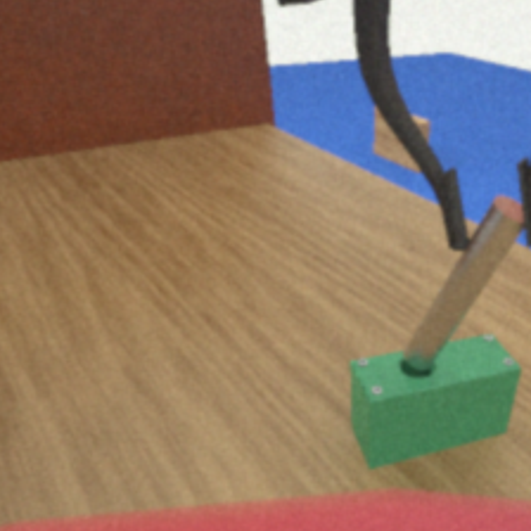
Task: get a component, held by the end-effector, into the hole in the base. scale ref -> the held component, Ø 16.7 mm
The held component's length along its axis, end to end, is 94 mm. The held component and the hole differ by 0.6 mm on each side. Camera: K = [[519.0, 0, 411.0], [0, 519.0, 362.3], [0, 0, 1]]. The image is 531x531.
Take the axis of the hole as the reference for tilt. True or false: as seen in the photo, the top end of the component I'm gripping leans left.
False
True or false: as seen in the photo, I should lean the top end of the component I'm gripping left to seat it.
True
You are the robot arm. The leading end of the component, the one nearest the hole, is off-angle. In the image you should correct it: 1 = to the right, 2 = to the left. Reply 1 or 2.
1
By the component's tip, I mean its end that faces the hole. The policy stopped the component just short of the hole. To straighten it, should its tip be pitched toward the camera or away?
Its tip should be pitched toward the camera.
